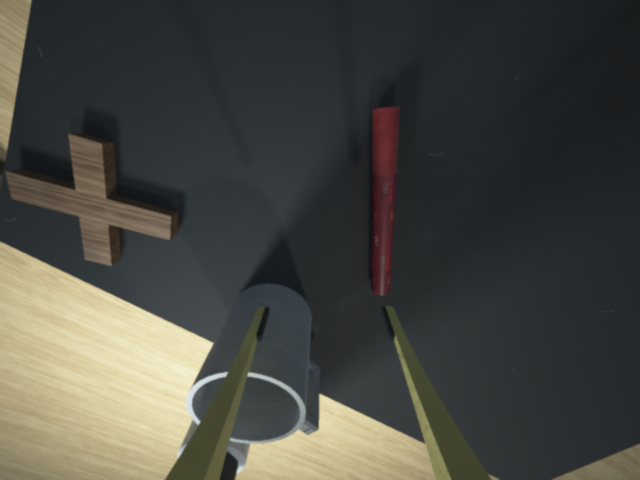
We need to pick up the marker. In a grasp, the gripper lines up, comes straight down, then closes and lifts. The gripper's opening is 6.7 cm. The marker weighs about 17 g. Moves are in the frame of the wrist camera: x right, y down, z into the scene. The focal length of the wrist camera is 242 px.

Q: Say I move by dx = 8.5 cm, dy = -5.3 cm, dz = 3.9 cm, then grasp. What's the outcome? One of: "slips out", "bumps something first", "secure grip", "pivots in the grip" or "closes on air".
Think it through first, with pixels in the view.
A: Open fingertips: (391, 224) and (480, 223)
Their height above the table: 0.9 cm
Way in: a finger hits the marker at (385, 230).
Answer: bumps something first

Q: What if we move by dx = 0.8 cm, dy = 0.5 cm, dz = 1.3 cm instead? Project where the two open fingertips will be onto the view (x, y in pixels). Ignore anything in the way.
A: (285, 310) and (388, 309)

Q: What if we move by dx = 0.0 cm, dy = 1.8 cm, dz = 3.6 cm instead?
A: (279, 319) and (368, 318)

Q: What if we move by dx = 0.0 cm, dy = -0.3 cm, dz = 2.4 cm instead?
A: (276, 294) and (372, 294)

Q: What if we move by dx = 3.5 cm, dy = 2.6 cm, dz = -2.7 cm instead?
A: (328, 376) and (466, 376)
